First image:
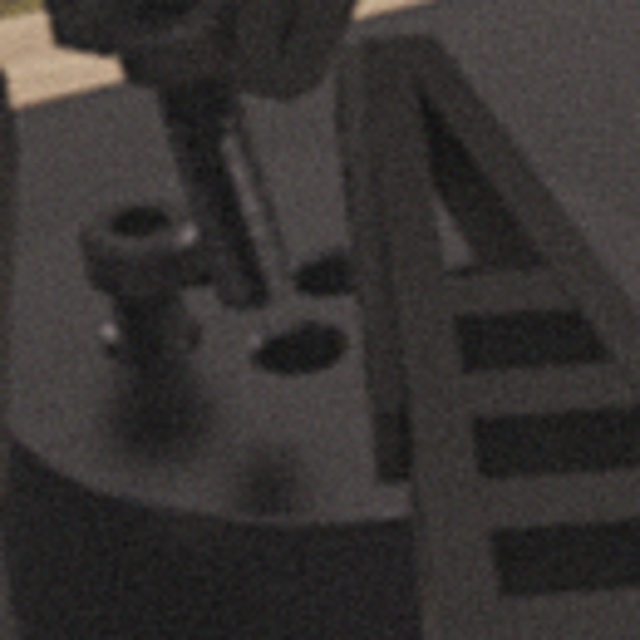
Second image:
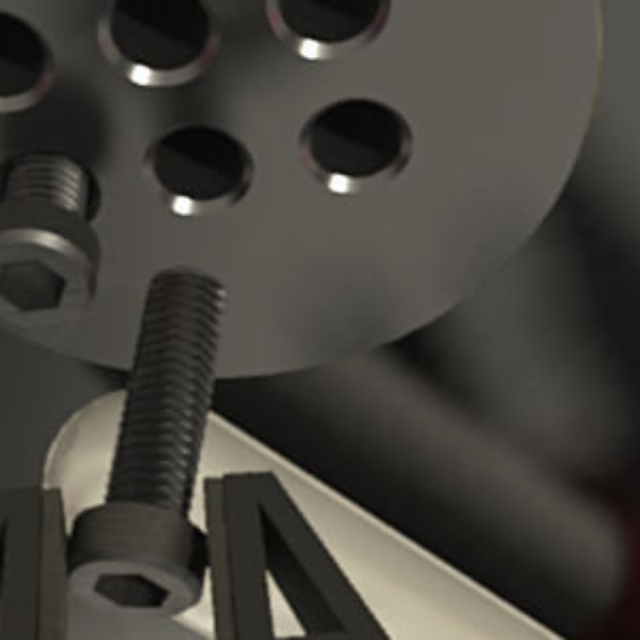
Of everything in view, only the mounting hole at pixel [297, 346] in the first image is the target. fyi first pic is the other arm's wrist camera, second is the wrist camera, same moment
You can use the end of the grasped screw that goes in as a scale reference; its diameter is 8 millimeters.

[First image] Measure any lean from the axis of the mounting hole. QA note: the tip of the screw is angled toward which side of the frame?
Right

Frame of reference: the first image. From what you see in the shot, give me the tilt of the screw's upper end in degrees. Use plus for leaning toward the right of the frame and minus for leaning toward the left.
-9.8°

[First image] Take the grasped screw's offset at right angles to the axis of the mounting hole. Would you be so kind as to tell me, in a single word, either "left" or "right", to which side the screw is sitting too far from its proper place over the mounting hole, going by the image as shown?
left

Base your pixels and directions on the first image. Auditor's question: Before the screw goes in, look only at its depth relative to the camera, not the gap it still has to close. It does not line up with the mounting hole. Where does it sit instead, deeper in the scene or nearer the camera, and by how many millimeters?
Nearer the camera, 5 mm

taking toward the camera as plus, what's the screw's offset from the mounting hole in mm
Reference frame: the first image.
+5 mm

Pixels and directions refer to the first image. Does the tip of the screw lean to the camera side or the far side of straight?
It leans to the far side, by 5.5°.

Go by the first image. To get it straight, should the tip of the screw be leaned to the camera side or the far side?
Lean it 5.5° to the camera side.

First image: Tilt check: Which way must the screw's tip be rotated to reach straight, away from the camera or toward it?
The tip must be rotated 5.5° toward the camera.
